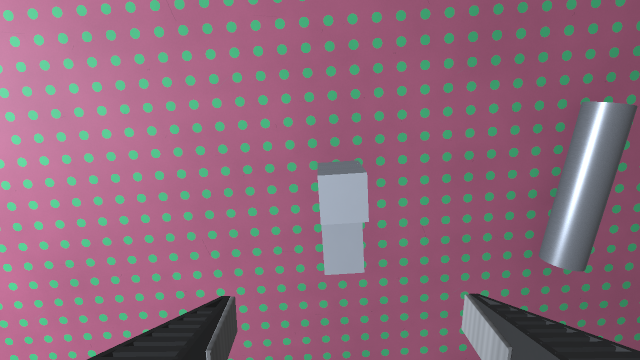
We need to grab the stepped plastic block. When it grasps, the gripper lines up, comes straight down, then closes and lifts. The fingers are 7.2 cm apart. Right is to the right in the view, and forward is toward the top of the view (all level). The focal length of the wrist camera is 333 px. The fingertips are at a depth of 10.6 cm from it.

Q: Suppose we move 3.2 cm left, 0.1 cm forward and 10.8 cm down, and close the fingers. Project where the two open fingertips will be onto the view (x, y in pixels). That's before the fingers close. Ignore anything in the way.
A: [225, 209] and [339, 208]

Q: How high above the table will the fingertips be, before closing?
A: 2.1 cm

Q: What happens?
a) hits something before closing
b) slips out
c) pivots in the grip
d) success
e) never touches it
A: a

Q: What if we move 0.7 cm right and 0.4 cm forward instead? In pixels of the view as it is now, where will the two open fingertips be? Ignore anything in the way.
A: [257, 301] and [485, 299]

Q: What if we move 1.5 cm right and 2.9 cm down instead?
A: [290, 269] and [468, 268]

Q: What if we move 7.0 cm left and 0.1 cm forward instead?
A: [13, 311] and [242, 309]
